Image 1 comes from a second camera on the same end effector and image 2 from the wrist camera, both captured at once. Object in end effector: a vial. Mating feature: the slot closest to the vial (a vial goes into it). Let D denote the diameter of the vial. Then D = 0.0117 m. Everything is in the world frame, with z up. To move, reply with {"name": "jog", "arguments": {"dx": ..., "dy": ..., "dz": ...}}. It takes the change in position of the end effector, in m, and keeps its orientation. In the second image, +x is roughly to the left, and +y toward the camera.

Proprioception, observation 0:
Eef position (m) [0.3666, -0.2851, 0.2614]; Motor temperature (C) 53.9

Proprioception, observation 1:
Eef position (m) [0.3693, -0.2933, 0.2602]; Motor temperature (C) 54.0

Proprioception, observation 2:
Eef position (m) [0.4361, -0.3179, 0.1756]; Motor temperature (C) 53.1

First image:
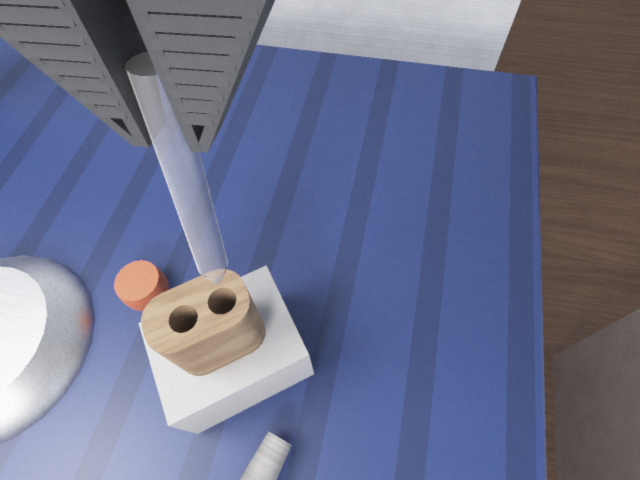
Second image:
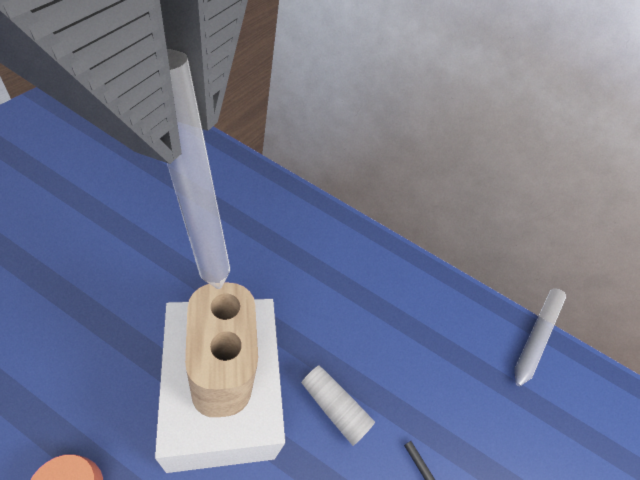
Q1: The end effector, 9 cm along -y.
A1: {"name": "jog", "arguments": {"dx": 0.0000, "dy": -0.0900, "dz": 0.0000}}
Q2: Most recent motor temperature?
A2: 53.1 C
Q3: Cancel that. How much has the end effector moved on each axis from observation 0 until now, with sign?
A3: [0.0695, -0.0328, -0.0858]
